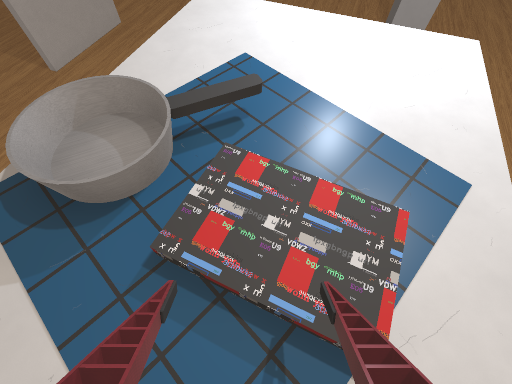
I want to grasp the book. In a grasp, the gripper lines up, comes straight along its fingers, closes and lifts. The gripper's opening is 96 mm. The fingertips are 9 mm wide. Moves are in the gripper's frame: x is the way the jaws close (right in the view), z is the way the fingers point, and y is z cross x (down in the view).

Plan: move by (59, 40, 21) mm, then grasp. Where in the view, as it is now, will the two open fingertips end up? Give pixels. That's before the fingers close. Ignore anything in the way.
(261, 311) and (381, 312)

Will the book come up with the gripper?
No
